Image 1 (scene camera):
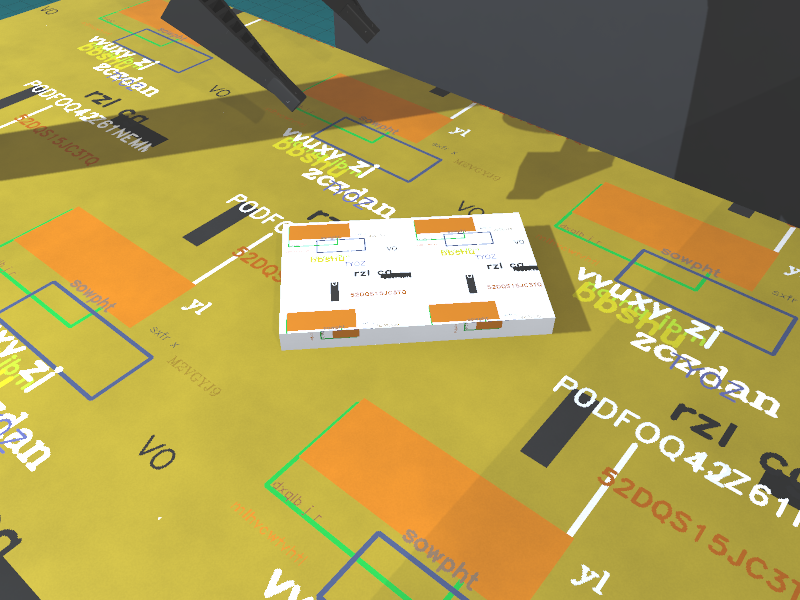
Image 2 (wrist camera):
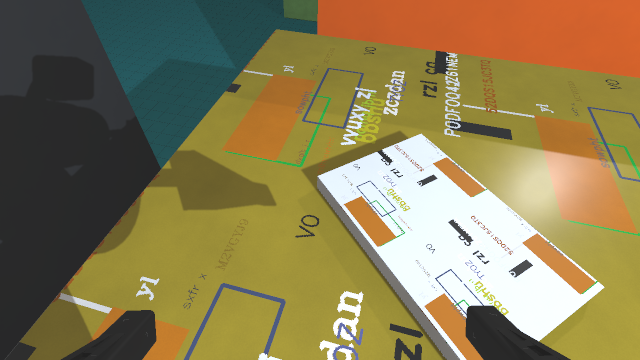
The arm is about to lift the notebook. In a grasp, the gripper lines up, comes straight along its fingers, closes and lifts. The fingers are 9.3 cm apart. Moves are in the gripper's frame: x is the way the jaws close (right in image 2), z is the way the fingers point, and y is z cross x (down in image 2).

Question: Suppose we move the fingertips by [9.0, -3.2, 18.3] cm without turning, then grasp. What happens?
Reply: A finger hits the notebook on the way in.

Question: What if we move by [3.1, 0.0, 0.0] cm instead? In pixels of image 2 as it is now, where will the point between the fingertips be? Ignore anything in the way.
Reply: [416, 322]

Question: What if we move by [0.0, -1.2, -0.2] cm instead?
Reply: [312, 289]

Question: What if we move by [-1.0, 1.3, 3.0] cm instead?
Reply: [286, 313]

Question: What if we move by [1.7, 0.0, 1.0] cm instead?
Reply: [362, 306]

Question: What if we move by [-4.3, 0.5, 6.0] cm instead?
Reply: [221, 264]

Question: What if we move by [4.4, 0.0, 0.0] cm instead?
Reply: [456, 321]

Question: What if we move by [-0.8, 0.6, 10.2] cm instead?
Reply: [298, 240]
